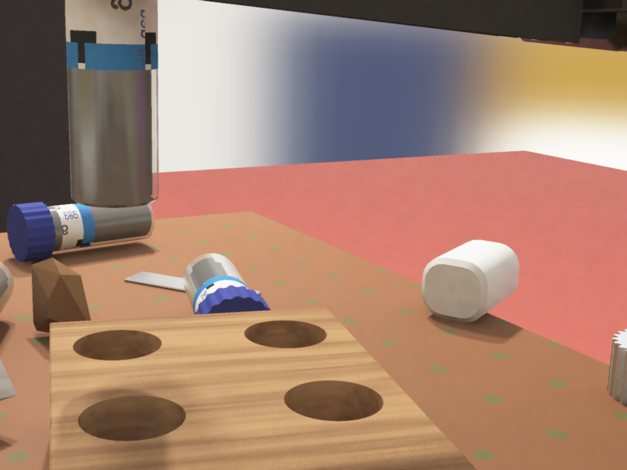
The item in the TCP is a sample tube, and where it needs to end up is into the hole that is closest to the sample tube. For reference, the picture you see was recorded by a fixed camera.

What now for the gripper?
It's lined up and straight, so slide it straight in.
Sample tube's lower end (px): (115, 200)
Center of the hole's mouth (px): (117, 344)
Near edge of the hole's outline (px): (118, 360)
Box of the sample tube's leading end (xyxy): [75, 192, 154, 207]
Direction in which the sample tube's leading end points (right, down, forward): [-0.03, 0.97, 0.23]
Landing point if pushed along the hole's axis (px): (118, 344)
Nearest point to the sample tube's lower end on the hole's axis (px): (115, 200)
